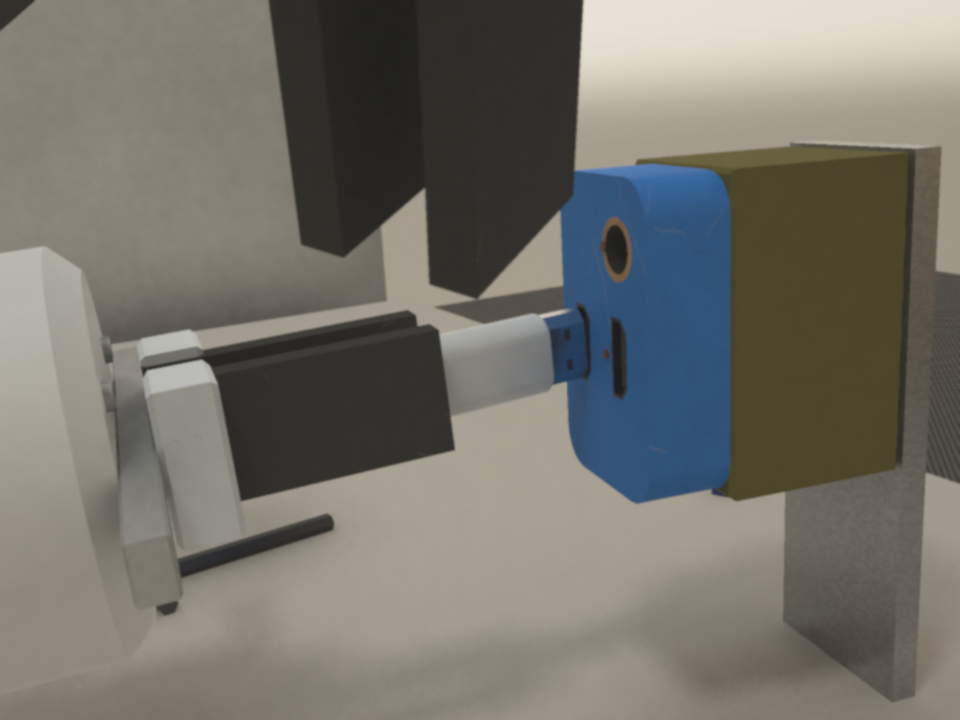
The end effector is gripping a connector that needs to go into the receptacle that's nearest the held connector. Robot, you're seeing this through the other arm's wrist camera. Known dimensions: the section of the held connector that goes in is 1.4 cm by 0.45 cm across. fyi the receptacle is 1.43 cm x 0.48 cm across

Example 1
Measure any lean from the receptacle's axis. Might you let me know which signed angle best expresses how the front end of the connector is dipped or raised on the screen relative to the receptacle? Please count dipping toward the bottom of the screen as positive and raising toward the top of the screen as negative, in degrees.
-5°
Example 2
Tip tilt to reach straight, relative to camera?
6° toward the camera.
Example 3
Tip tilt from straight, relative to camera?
6° away from the camera.
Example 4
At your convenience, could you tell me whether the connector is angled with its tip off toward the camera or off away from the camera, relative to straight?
Away
